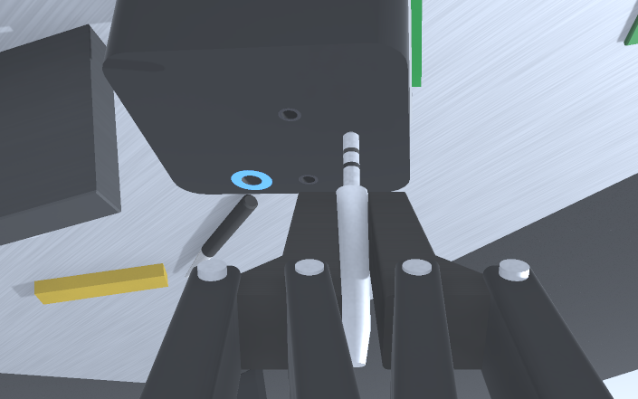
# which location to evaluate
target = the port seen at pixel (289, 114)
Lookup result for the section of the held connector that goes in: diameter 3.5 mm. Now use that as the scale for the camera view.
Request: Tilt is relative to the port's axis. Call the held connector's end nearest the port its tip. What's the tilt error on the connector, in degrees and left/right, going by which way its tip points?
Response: 2.7° left

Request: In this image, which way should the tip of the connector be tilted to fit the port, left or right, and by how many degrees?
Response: Right, 2.7 degrees

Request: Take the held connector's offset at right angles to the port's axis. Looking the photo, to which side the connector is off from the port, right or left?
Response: Right

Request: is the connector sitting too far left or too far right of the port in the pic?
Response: too far right

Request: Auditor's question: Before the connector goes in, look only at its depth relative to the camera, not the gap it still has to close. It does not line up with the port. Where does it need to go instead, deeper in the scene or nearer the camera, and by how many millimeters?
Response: Deeper in the scene, 14.1 mm

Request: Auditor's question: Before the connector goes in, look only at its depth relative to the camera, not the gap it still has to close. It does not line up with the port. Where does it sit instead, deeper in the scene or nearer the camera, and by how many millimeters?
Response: Nearer the camera, 14.1 mm
